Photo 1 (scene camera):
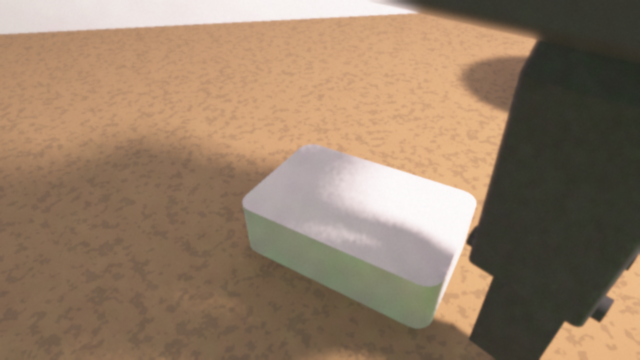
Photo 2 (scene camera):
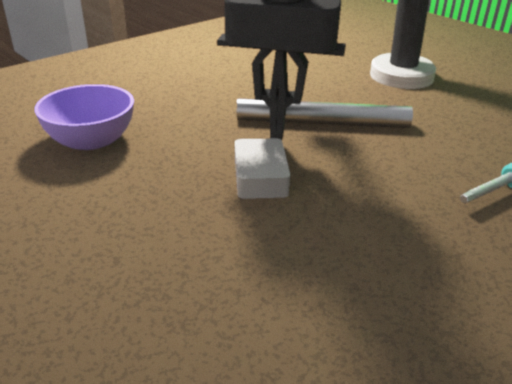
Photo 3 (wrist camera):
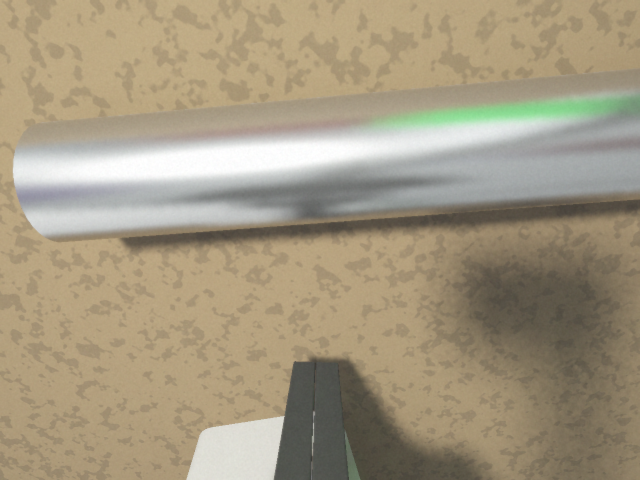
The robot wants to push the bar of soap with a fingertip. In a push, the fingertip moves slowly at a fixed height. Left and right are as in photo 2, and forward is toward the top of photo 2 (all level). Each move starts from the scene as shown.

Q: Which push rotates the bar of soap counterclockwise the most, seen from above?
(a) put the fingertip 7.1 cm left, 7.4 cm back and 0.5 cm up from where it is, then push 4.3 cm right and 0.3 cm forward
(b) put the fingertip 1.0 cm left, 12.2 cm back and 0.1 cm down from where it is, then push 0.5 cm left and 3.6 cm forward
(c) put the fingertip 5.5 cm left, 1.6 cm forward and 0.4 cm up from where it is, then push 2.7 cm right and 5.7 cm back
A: (a)

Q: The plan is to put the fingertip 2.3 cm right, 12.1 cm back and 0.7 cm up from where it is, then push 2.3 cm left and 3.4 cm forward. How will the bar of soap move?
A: It slides along with almost no turn.

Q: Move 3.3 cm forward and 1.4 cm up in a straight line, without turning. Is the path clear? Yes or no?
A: Yes

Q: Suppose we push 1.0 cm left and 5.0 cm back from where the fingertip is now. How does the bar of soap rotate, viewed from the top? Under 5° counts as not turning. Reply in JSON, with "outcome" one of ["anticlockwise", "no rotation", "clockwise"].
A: {"outcome": "clockwise"}

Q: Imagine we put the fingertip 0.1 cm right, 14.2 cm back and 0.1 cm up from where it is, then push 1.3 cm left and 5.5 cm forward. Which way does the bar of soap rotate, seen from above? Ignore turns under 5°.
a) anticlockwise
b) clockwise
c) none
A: c

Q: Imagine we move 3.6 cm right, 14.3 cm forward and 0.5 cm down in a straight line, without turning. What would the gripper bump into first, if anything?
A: The steel rod

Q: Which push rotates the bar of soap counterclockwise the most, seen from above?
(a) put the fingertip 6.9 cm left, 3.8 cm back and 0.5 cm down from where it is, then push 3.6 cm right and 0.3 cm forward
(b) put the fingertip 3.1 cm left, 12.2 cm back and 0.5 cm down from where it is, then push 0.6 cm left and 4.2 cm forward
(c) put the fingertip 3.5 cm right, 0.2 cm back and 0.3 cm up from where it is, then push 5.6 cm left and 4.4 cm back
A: (c)
